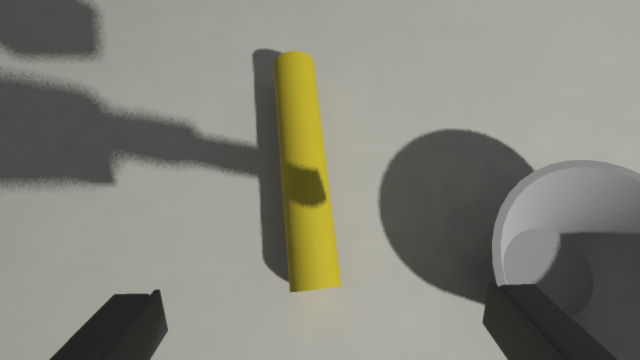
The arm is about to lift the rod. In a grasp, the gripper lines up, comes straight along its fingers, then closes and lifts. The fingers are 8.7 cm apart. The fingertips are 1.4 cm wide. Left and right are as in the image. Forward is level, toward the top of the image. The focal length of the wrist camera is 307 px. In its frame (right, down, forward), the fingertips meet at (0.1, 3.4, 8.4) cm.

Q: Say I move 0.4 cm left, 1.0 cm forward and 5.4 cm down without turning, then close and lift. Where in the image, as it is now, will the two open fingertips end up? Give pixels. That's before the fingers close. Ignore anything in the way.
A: (219, 276) and (412, 271)

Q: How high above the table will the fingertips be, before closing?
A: 2.5 cm

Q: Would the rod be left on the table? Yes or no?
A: Yes

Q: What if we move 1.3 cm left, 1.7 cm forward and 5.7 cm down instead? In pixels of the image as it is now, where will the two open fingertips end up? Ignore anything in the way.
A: (202, 259) and (389, 254)

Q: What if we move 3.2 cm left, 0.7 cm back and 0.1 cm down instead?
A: (43, 337) and (367, 329)

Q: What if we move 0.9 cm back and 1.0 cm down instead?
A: (176, 340) and (472, 333)

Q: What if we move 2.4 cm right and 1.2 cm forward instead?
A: (255, 262) and (562, 255)

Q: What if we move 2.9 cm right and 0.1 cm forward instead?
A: (272, 307) and (593, 299)

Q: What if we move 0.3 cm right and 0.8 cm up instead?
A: (160, 312) and (513, 304)

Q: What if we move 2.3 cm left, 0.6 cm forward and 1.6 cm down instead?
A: (121, 285) and (386, 279)

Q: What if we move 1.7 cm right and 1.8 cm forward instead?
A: (233, 243) and (533, 236)
